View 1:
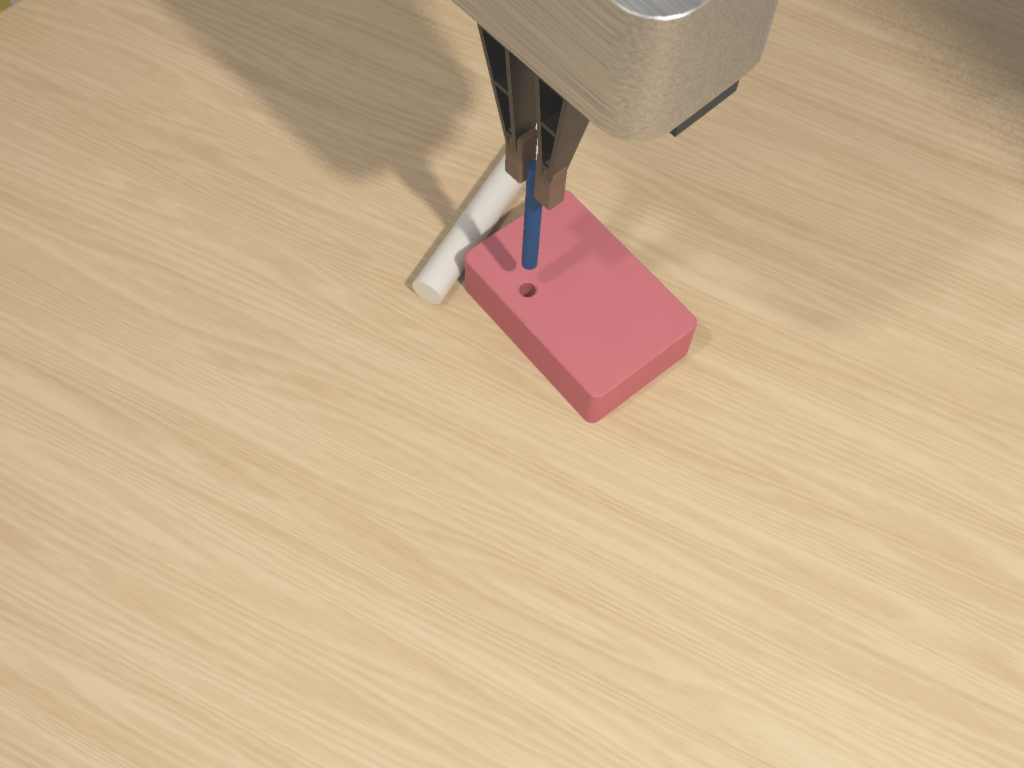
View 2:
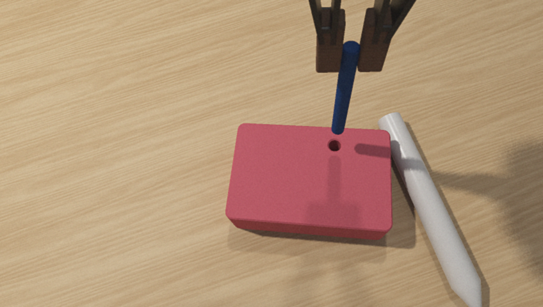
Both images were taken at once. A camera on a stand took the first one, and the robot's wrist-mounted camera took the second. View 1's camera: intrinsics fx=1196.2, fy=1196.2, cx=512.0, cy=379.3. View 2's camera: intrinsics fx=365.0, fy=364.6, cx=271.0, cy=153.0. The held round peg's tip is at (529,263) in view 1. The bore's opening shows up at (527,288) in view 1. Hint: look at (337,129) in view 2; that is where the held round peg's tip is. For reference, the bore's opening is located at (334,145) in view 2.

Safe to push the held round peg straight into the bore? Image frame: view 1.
Yes. It's lined up and straight, so guide it straight in.
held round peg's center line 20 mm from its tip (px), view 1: (531,235)
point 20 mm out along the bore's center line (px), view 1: (529,262)
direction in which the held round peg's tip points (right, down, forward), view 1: [-0.03, 0.45, 0.89]
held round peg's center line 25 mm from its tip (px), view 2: (341,104)
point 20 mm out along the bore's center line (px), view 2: (337,128)
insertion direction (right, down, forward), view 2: [0.09, 0.39, 0.92]
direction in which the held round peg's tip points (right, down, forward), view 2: [0.09, 0.39, 0.92]
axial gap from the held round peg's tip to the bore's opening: 0.0191 m
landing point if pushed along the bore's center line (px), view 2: (334,145)
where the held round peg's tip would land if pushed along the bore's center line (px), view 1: (527,288)
